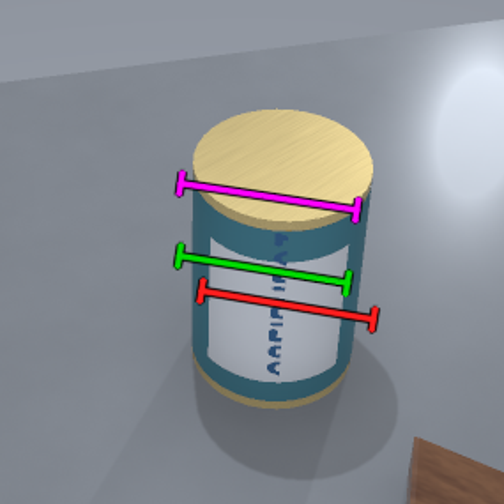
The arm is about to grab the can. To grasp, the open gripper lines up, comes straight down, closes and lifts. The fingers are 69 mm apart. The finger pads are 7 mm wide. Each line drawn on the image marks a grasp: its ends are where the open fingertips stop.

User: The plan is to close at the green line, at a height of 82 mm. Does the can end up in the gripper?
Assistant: No.
